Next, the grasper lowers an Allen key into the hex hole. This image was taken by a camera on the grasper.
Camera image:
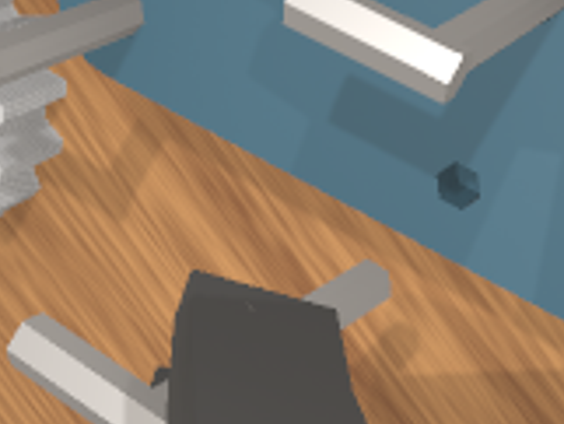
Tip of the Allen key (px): (371, 282)
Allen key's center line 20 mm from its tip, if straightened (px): (297, 346)
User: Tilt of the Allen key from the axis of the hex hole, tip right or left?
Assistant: Right
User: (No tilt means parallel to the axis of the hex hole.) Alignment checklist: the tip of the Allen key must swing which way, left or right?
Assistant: left
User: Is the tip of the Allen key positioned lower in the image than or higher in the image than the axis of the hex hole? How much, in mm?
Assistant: 4.9 mm lower
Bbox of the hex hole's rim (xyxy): [436, 163, 480, 208]
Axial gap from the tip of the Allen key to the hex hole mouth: 23.6 mm
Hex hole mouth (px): (458, 186)
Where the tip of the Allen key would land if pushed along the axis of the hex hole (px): (442, 220)
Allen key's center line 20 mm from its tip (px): (281, 339)
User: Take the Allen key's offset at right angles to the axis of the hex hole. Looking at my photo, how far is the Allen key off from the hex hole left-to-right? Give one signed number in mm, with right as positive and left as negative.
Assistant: -1.8 mm
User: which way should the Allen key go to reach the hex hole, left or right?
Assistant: right
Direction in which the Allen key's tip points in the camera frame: [0.55, -0.34, 0.76]
